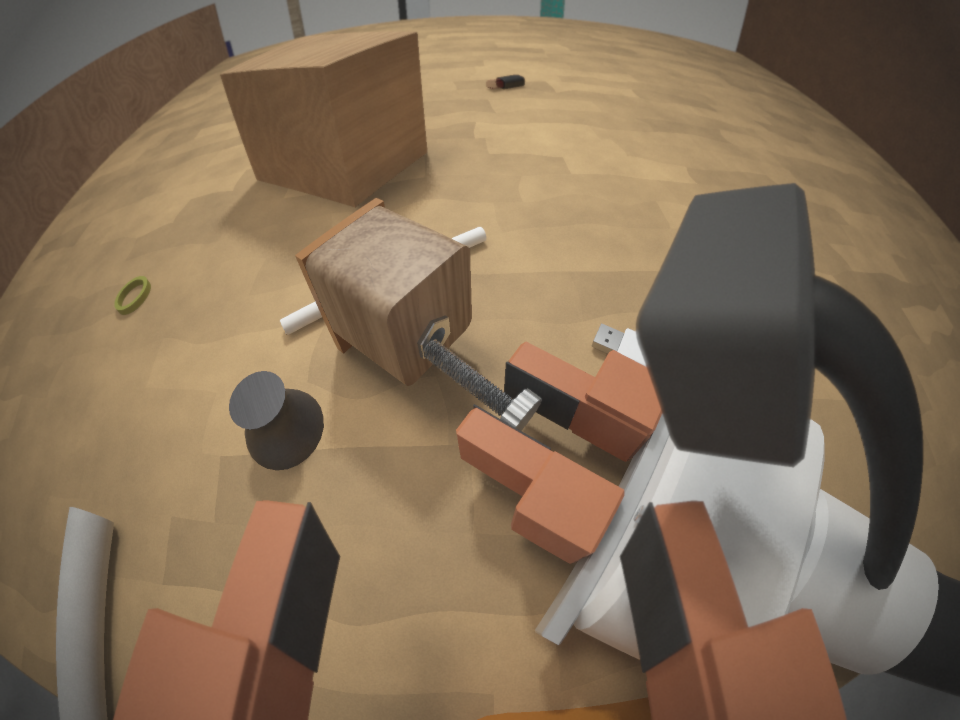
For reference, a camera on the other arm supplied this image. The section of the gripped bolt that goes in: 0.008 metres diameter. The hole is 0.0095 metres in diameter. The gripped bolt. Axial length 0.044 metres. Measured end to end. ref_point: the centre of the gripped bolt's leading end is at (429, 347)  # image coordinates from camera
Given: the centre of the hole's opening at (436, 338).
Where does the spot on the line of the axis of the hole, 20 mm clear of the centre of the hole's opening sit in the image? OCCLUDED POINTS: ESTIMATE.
(479, 366)

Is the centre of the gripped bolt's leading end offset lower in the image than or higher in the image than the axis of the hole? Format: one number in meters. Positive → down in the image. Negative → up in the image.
0.0043

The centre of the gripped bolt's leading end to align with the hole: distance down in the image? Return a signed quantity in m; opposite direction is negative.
-0.0043

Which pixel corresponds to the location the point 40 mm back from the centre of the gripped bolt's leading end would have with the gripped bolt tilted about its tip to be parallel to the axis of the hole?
(519, 406)

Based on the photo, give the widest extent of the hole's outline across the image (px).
25 px

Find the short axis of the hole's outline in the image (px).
11 px

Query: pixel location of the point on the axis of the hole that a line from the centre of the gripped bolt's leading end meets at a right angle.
(437, 339)

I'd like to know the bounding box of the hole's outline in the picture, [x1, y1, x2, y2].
[428, 327, 445, 349]

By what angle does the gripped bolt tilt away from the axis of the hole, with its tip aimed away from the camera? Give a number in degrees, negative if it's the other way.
-2

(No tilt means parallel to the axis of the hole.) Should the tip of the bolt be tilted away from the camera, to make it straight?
Yes

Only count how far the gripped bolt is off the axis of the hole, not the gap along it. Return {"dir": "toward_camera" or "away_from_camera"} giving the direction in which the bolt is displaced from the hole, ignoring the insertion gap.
{"dir": "toward_camera"}

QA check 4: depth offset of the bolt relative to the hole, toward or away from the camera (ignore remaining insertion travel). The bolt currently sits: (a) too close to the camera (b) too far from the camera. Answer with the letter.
a

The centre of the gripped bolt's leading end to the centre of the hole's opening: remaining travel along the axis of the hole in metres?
0.0005 m

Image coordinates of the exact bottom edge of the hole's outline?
(429, 349)

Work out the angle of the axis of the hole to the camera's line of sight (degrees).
64°
